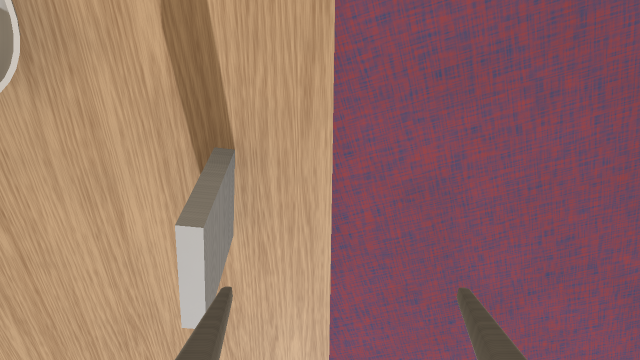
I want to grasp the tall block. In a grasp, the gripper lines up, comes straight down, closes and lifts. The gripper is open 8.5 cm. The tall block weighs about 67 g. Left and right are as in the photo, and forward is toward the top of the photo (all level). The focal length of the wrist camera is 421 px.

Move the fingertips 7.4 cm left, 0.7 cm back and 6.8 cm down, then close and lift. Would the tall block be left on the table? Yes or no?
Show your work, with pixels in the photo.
Open fingertips: (116, 207) and (278, 208)
Their height above the table: 5.6 cm
Way in: clear.
The fingers overlap it by 2.8 cm from their tips.
Width at the pads: 1.4 cm
Once gripped, the pads press on it head-on.
Weight: about 67 g
Center of mass: (210, 231), 2.6 cm horizontally from the middle of where it's gripped
The pads can hold that.
Answer: No

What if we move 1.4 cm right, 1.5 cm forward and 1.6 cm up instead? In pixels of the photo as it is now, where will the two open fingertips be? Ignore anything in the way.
(261, 292) and (521, 293)

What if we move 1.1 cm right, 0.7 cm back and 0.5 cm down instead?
(264, 295) and (478, 296)

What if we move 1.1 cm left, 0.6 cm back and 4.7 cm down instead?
(229, 230) and (405, 231)
